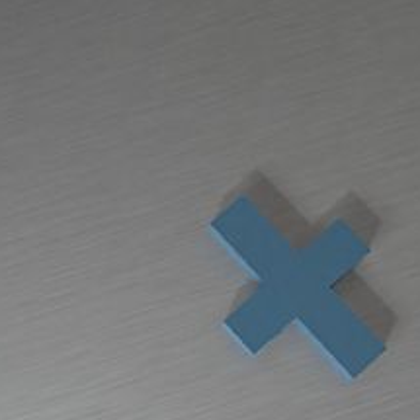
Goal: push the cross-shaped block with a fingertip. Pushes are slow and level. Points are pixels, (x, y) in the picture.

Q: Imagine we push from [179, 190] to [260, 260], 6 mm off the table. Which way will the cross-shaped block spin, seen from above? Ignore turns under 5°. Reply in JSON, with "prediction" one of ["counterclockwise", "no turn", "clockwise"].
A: {"prediction": "no turn"}
